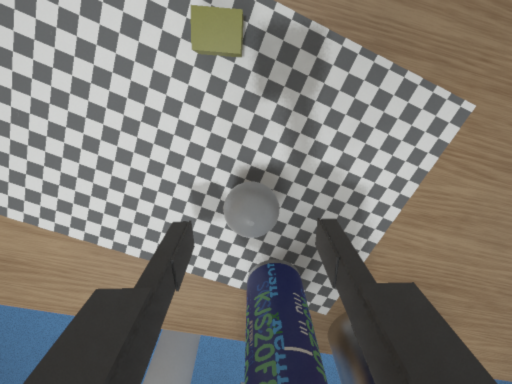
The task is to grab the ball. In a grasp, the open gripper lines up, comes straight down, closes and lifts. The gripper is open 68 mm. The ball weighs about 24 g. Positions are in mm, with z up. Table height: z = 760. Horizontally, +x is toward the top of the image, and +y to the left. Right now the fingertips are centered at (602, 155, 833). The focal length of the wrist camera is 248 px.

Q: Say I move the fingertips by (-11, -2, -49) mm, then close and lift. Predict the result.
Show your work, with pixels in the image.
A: Open fingertips: (211, 210) and (301, 209)
Their height above the table: 24 mm
Way in: clear.
The fingers overlap it by 19 mm from their tips.
Width at the pads: 41 mm
Once gripped, the pads press on it about 10° from head-on.
Weight: about 24 g
Center of mass: (251, 209), 1 mm horizontally from the middle of where it's gripped
The pads can hold that.
Answer: It's held firmly, and lifts cleanly.

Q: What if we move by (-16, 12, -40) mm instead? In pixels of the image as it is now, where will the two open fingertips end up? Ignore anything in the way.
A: (191, 222) and (284, 221)

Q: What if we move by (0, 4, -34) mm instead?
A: (198, 206) and (298, 204)

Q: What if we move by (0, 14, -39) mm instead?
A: (185, 203) and (283, 201)

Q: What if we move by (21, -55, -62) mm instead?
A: (281, 164) and (371, 163)

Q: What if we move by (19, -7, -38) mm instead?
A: (213, 178) and (315, 176)

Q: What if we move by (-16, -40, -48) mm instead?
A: (262, 217) and (351, 215)

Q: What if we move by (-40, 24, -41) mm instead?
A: (178, 249) and (267, 247)
